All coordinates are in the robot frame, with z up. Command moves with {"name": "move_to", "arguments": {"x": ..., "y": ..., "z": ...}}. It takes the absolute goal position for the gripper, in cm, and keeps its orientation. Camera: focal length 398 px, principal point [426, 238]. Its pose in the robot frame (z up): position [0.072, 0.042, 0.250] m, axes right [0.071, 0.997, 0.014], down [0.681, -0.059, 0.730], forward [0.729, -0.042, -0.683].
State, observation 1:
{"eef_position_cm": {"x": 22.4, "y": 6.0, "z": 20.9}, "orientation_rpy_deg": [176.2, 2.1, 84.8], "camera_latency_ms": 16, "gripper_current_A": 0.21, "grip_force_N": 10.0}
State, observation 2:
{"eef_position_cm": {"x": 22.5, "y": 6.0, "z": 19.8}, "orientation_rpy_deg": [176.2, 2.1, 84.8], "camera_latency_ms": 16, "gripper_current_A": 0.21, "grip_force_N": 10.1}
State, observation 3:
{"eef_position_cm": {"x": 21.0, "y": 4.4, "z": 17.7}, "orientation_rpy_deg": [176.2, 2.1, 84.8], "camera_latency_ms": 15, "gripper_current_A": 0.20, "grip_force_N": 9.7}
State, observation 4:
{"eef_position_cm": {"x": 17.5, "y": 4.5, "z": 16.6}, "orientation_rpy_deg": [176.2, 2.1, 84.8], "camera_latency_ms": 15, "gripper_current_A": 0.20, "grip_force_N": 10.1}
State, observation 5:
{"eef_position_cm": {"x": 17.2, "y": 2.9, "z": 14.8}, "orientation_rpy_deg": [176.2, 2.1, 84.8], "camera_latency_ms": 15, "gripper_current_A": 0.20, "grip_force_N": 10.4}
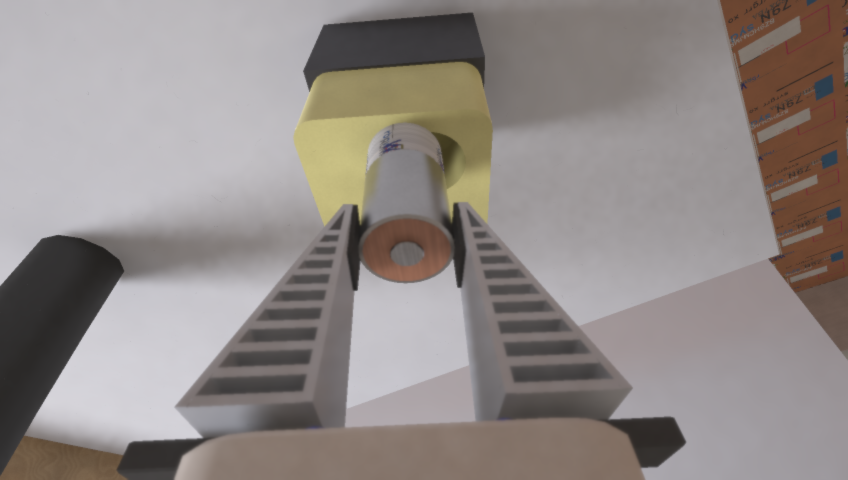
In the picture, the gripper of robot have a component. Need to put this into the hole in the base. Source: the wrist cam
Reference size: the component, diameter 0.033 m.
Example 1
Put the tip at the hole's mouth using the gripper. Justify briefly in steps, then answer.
Now at {"x": 17.2, "y": 2.9, "z": 14.8}
Move by {"x": 0.7, "y": 1.0, "z": -0.2}
x: 17.2 + 0.7 = 17.9
y: 2.9 + 1.0 = 3.9
z: 14.8 - 0.2 = 14.6
Answer: {"name": "move_to", "arguments": {"x": 17.9, "y": 3.9, "z": 14.6}}
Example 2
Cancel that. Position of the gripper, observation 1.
{"x": 22.4, "y": 6.0, "z": 20.9}
